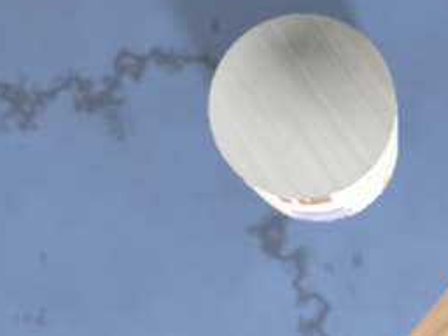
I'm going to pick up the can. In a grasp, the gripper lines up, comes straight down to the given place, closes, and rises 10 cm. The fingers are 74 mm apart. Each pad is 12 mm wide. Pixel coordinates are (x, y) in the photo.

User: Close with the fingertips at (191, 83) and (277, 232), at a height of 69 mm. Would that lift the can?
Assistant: No
